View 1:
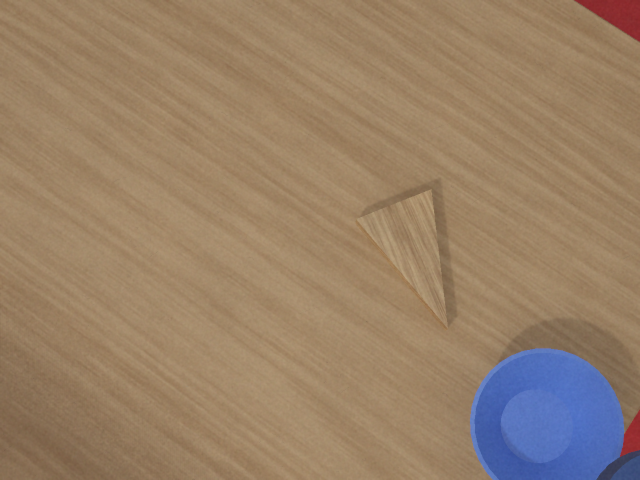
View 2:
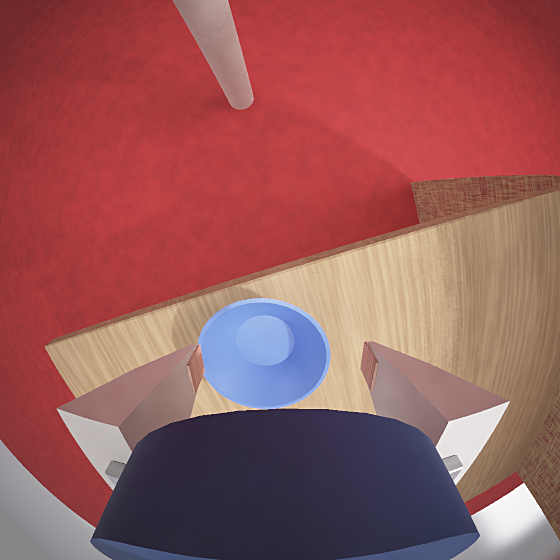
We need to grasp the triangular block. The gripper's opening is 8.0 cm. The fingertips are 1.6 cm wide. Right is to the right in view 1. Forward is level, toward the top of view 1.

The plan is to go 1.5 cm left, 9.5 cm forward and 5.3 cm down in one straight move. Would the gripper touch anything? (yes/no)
no
